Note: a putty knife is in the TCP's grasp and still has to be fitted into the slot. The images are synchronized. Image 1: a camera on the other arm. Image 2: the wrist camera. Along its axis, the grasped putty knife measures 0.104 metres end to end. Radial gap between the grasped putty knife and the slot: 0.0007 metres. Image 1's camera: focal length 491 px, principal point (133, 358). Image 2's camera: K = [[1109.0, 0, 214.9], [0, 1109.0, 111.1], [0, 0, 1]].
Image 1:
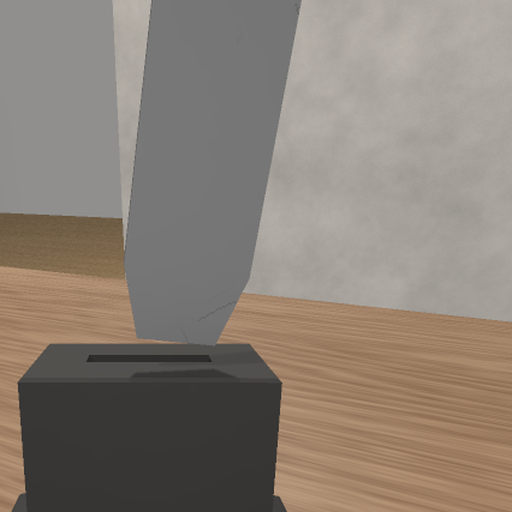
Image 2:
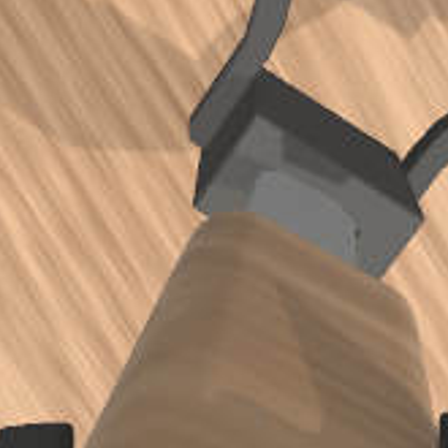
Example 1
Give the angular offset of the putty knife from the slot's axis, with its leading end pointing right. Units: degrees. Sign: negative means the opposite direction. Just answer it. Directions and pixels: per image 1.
-7

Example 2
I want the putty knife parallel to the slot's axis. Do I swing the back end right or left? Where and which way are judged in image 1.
Left

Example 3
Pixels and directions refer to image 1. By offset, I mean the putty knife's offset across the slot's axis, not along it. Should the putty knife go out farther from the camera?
Yes

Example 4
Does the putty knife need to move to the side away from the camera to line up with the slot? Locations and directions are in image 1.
Yes

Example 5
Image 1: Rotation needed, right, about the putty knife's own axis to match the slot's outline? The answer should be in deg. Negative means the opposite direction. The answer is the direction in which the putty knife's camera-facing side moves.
-5

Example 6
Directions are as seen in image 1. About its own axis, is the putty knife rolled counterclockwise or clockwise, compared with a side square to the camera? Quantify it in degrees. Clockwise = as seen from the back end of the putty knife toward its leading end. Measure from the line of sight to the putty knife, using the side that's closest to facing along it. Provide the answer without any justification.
10° counterclockwise

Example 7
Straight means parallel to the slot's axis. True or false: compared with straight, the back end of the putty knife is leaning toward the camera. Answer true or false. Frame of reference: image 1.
true

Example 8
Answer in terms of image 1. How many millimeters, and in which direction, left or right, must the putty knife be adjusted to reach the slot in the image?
3.1 mm, left

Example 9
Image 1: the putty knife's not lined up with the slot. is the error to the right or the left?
to the right
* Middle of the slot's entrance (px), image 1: (148, 358)
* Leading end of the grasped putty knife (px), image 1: (175, 340)
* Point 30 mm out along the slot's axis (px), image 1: (149, 86)
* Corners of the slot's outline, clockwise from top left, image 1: (89, 354), (208, 354), (212, 362), (86, 362)
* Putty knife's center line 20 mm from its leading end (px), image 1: (203, 151)
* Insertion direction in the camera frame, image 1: [0.01, 0.96, 0.26]
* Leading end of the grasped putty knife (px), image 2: (306, 189)
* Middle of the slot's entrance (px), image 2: (308, 214)
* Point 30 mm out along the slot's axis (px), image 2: (322, 306)
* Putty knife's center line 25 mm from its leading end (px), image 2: (299, 238)
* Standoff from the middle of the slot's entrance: 3.1 mm
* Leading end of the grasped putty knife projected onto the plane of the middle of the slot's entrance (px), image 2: (305, 182)
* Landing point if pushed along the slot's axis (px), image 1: (175, 366)
